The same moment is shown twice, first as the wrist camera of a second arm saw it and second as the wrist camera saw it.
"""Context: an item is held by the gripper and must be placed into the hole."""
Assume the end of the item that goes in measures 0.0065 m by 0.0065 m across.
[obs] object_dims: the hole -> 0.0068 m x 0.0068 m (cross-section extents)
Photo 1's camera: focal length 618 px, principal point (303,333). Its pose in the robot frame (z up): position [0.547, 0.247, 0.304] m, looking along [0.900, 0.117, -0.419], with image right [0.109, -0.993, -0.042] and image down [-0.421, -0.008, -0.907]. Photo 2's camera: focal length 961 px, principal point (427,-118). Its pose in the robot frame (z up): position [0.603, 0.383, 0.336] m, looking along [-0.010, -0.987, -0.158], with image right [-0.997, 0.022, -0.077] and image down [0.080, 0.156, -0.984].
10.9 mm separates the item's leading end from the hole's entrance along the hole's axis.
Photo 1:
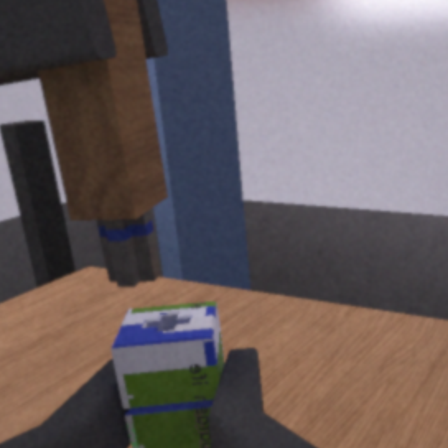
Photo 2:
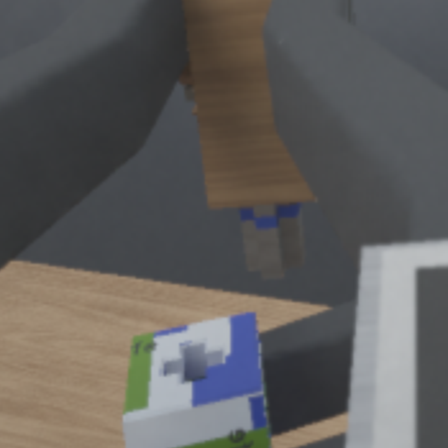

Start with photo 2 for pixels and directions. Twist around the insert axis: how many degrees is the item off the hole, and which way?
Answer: 13°, clockwise
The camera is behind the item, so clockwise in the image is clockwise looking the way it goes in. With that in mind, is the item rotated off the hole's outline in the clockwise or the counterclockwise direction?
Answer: It's rotated off in the clockwise direction.
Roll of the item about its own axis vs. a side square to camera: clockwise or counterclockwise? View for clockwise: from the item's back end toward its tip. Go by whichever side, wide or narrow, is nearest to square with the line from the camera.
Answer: clockwise
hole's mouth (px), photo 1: (167,321)
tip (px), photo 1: (135,279)
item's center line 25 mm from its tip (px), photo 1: (98,80)
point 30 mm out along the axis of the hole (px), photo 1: (133,122)
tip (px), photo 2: (277,263)
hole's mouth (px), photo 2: (193,360)
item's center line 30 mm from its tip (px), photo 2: (247,15)
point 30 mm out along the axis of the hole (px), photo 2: (160,120)
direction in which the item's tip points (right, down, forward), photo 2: [0.08, 0.98, 0.18]
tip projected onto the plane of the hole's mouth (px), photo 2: (287,347)
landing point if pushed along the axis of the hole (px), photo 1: (149,351)
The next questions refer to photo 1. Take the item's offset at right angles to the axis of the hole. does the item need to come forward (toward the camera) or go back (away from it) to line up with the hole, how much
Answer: back, 10.3 mm
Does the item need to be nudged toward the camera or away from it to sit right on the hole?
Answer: Away from it
